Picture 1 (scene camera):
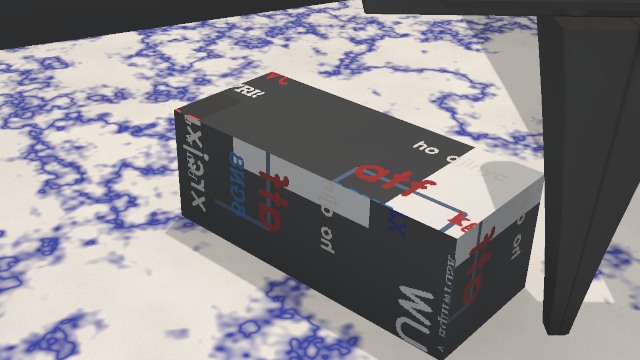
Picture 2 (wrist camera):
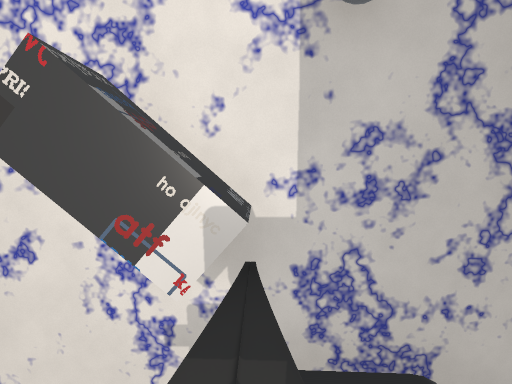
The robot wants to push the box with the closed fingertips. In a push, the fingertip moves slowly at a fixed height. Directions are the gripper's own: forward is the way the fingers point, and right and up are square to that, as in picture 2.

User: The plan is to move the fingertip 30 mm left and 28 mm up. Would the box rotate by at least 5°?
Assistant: No.
